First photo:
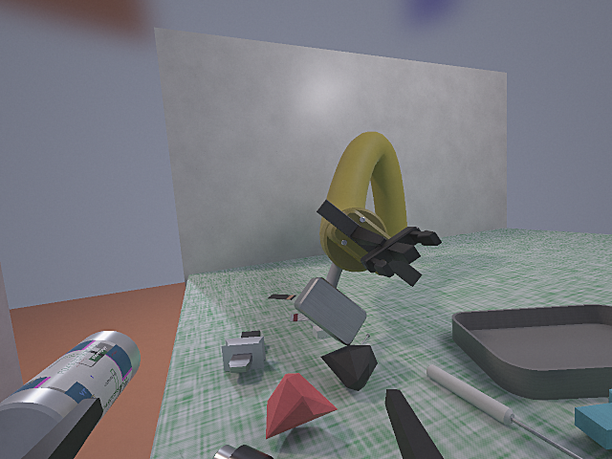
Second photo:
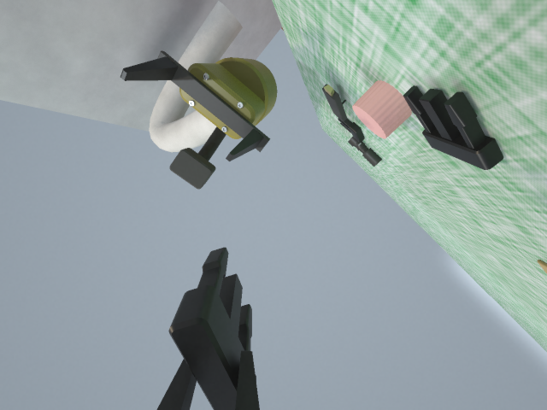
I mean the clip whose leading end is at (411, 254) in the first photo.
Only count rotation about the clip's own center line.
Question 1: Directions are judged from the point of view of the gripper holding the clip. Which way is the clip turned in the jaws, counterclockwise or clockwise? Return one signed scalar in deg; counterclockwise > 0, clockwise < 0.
+18
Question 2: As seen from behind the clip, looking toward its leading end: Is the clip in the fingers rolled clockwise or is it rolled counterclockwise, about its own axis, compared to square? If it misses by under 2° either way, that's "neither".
Counterclockwise
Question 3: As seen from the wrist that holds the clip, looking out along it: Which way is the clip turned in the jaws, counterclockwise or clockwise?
Counterclockwise
